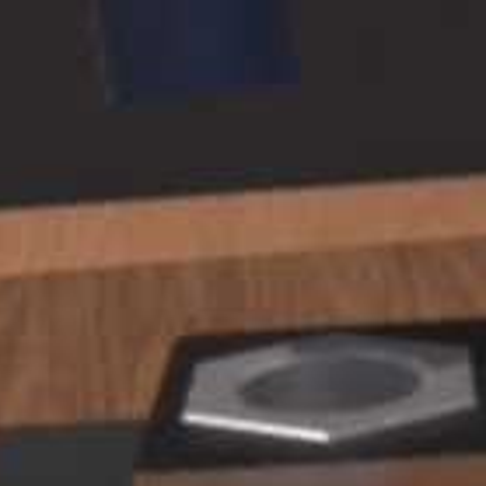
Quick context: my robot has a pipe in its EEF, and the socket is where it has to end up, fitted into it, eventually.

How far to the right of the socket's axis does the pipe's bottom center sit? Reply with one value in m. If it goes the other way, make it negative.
-0.0162
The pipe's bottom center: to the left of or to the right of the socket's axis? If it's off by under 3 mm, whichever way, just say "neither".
Left
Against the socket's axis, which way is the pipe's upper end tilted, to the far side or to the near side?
Far side
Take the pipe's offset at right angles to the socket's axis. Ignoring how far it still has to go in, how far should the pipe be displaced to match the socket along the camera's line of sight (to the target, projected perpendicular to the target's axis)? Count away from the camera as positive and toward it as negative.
-15.7 mm
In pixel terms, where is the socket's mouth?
[330, 380]
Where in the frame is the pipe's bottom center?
[205, 92]
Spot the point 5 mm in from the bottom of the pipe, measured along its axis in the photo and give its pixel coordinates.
[199, 60]
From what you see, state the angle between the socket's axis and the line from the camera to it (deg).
72
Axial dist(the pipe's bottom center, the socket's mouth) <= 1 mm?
No
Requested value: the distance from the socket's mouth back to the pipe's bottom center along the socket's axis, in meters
0.0451
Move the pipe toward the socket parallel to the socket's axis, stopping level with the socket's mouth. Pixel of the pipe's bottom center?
[237, 360]
